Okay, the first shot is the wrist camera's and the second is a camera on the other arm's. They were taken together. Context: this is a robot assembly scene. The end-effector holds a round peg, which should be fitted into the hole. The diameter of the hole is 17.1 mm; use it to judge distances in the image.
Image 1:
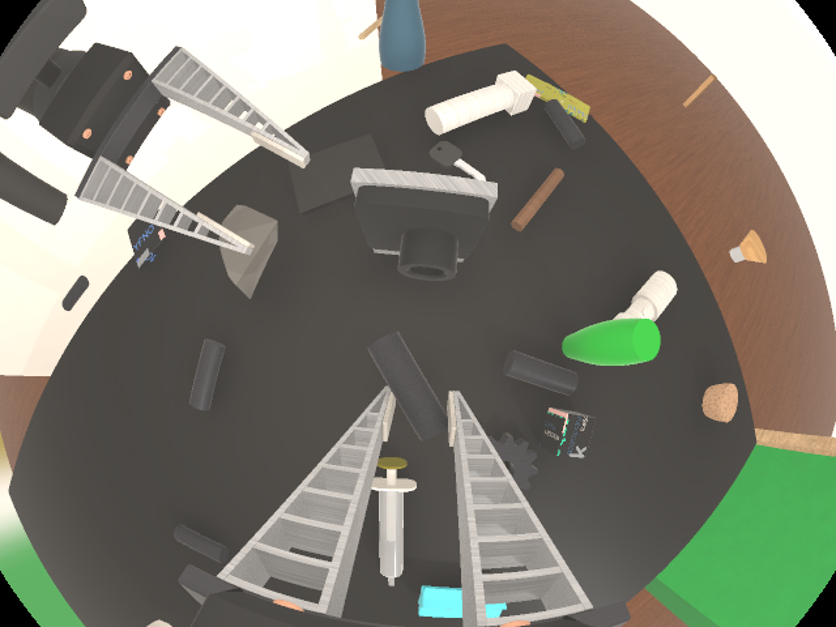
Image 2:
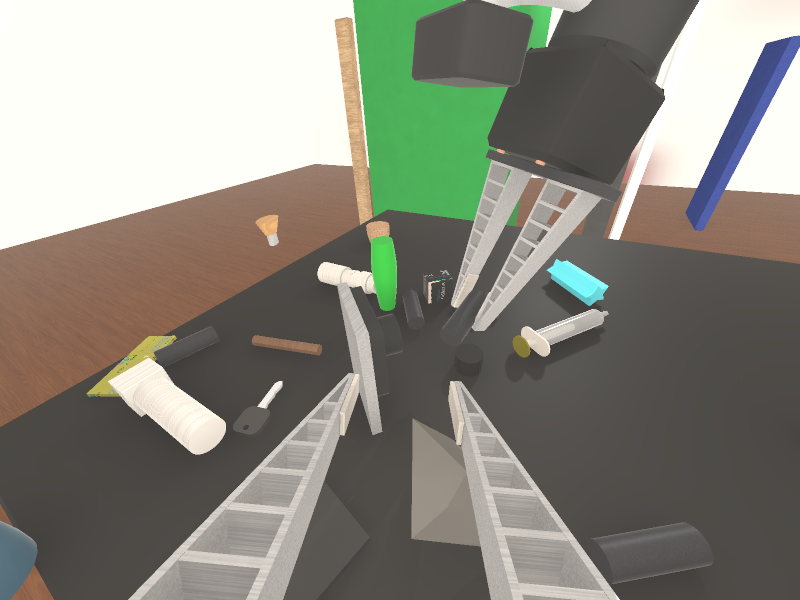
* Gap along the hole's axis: 33.4 mm
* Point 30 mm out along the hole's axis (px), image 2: [435, 322]
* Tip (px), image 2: [450, 337]
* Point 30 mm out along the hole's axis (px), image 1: [420, 336]
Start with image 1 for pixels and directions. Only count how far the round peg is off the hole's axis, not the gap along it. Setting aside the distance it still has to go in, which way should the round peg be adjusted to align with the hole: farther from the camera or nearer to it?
Nearer
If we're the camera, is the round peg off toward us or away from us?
away from us
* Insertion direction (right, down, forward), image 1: [0.10, -0.98, 0.14]
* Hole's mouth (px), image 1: [426, 273]
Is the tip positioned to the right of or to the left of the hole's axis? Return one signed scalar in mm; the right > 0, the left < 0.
-16.6
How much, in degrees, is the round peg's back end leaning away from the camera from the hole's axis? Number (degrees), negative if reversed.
-8
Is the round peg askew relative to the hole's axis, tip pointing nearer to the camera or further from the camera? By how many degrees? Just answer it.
8° further
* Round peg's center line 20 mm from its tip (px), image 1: [404, 378]
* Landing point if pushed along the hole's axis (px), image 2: [404, 350]
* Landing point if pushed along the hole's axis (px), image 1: [391, 270]
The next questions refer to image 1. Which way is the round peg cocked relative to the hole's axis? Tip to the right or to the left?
Left
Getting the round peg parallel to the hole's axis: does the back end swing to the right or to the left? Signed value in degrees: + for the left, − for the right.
36
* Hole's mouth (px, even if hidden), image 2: [396, 332]
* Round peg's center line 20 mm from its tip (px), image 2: [462, 319]
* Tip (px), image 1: [382, 340]
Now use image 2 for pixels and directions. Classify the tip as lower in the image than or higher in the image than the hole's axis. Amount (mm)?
12.8 mm lower
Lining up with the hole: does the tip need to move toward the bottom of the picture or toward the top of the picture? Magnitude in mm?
12.8 mm up
